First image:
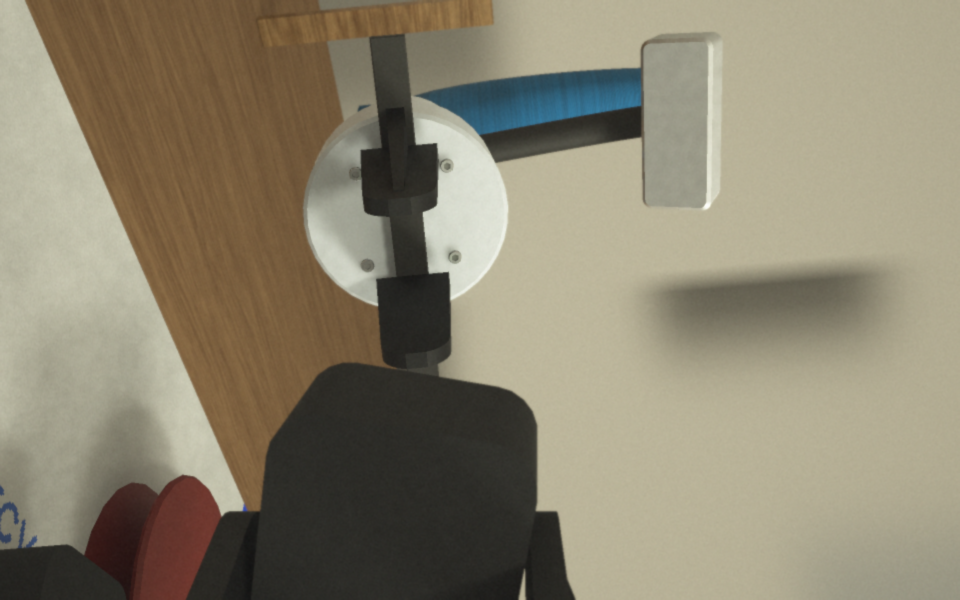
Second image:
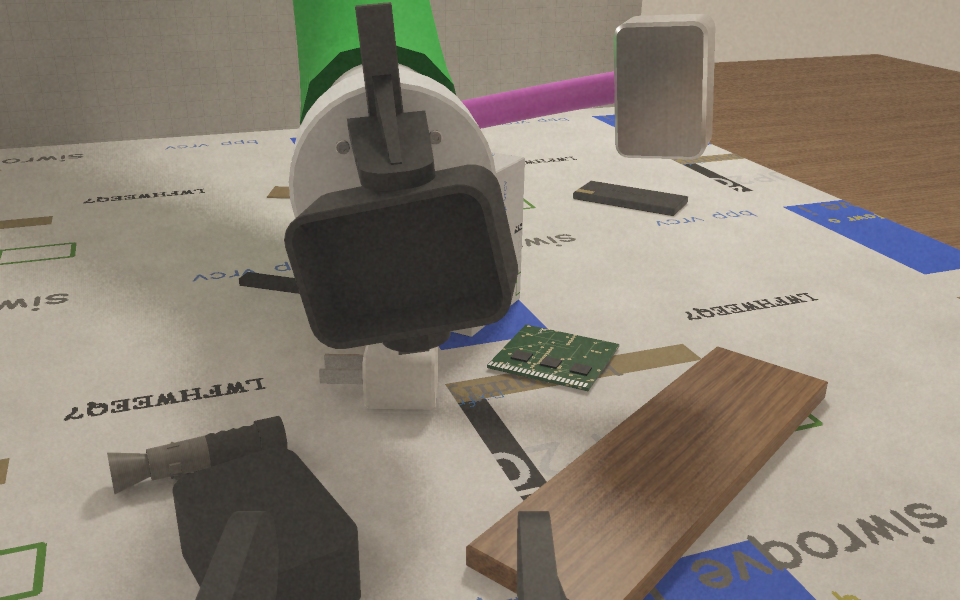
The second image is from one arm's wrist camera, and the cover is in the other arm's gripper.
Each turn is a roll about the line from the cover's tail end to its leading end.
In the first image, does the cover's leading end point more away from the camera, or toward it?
Away
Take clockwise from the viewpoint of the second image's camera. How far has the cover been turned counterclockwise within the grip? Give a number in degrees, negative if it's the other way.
9
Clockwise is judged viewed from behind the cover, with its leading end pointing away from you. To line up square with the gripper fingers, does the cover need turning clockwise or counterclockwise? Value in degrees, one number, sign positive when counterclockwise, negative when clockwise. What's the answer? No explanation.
9
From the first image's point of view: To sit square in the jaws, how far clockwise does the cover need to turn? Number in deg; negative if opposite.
-9
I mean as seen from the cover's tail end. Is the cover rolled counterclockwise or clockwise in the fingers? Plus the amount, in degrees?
9 degrees clockwise
